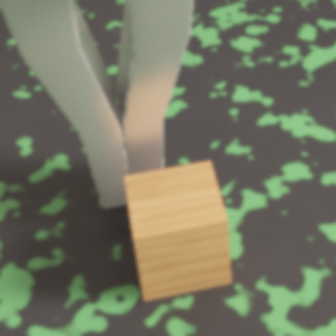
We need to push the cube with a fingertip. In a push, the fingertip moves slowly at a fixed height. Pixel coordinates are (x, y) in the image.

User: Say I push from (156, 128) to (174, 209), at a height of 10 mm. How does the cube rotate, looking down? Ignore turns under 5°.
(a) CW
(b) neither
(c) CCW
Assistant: b

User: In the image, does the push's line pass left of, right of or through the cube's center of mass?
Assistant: Through it

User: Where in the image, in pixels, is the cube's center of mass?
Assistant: (178, 229)

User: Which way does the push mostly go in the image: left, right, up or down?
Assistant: down
